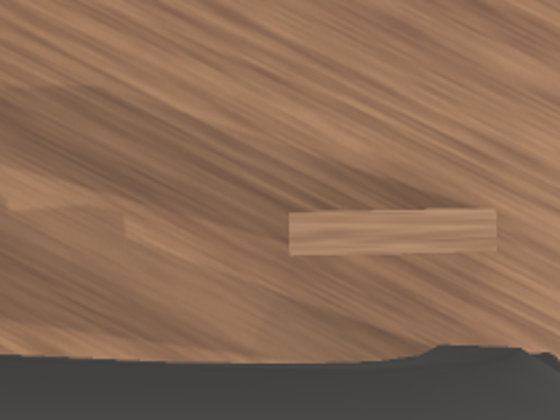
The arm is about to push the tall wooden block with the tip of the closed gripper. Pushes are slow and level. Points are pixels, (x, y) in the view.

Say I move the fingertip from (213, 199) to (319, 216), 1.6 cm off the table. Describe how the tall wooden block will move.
It slides along with almost no turn.
